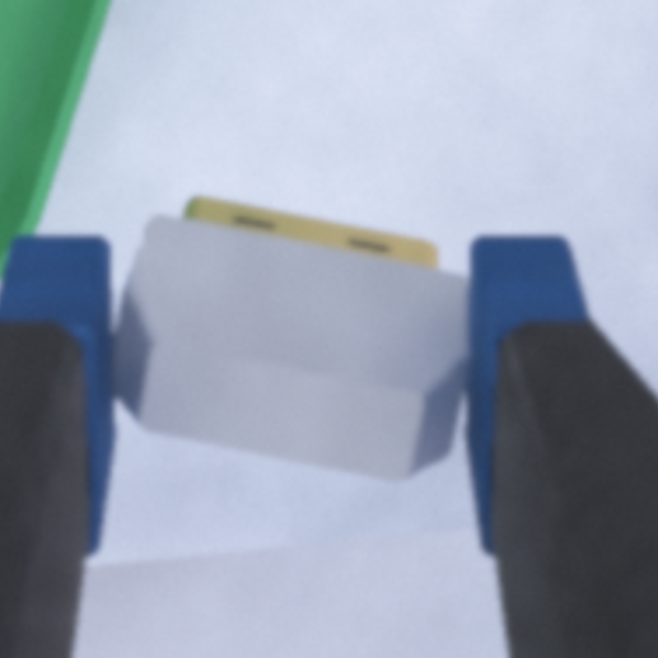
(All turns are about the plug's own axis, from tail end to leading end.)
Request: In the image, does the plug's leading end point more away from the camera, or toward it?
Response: Away

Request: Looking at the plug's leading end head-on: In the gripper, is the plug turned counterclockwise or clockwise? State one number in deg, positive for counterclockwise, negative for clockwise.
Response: 10
